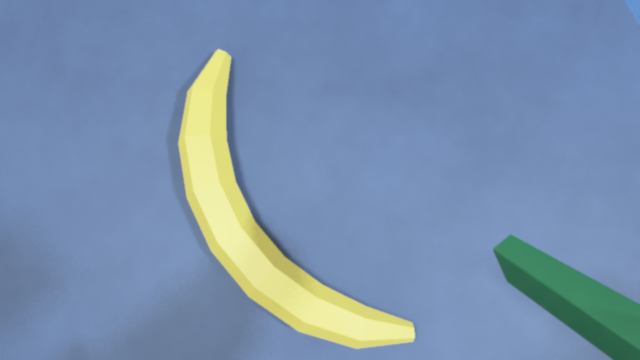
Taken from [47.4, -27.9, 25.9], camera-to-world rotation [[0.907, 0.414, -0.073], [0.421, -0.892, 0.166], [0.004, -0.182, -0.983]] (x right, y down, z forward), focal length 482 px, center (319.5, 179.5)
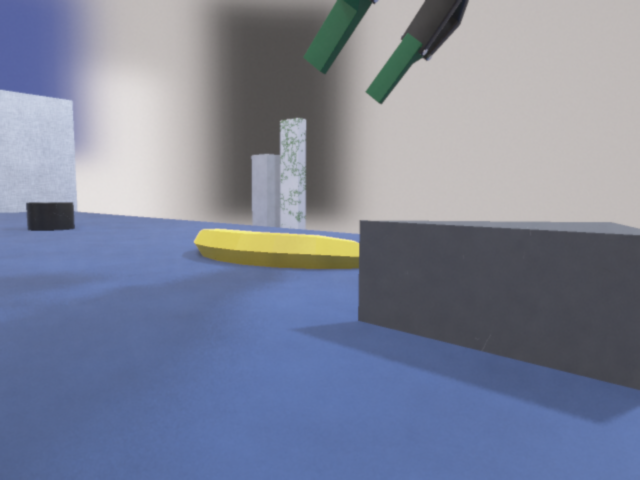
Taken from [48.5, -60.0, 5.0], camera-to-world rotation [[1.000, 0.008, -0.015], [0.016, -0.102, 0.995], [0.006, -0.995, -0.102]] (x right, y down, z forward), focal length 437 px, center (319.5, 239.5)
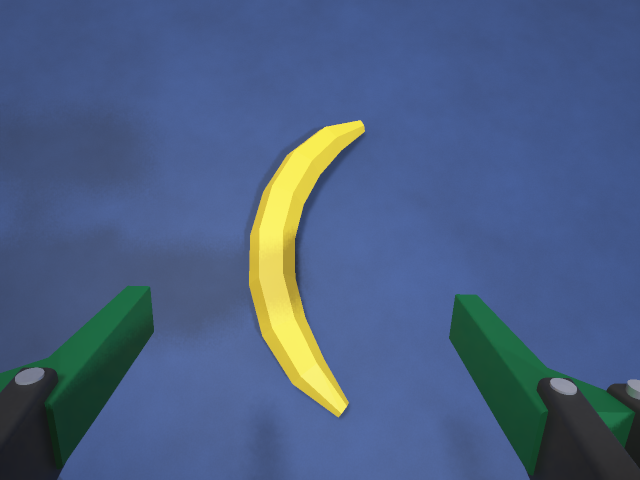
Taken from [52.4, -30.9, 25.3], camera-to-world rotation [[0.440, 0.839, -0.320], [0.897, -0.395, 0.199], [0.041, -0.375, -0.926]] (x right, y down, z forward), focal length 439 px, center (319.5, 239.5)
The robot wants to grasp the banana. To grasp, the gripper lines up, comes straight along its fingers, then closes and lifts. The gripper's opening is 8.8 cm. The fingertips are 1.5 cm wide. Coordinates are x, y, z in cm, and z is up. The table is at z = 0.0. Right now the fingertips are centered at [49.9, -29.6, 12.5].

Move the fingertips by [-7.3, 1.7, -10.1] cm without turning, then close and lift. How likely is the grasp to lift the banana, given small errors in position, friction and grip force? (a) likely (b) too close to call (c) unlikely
b
